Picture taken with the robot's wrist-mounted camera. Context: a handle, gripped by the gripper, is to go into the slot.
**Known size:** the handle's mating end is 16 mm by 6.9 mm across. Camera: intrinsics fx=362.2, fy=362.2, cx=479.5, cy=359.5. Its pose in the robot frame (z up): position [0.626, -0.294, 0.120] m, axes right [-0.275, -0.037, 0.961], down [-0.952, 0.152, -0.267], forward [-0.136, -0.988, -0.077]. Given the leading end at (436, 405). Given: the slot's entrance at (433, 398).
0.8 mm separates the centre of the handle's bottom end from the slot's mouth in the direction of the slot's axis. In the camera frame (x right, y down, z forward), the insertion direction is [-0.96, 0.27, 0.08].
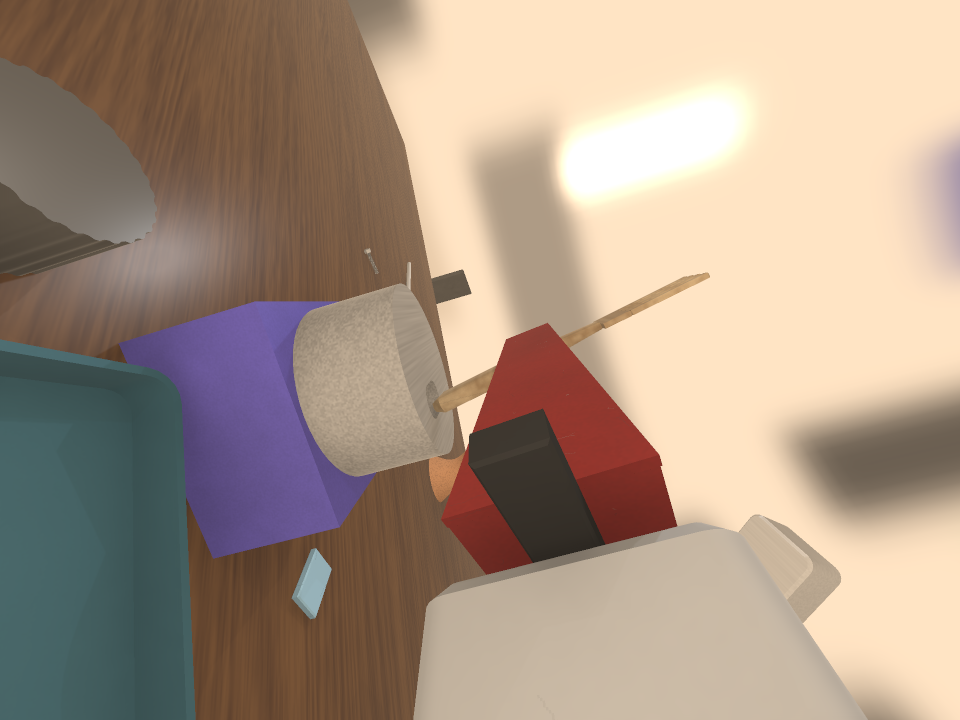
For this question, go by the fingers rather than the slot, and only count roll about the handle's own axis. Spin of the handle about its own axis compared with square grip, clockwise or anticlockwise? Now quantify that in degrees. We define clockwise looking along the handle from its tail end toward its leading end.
clockwise, 23 deg

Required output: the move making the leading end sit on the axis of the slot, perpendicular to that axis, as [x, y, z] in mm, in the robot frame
[2.9, -1.2, 0.0]

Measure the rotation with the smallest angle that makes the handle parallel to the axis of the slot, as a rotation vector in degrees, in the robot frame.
[4, -12, 0]

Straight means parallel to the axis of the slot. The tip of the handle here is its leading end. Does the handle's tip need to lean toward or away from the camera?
It needs to lean toward the camera.

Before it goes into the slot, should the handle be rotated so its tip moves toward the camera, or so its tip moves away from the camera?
It should be rotated so its tip moves toward the camera.

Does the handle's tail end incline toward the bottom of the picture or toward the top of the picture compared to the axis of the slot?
up

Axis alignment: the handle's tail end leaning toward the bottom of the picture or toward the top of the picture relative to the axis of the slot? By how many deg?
up, 11 deg

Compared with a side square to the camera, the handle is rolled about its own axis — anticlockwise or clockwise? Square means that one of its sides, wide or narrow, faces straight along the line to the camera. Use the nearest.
anticlockwise

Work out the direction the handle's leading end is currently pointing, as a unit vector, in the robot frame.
[-0.21, -0.07, -0.98]
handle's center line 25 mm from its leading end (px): (490, 379)
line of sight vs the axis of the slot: 77 deg
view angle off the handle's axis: 71 deg
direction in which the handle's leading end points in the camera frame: [-0.88, 0.45, 0.17]
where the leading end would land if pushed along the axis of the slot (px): (435, 406)
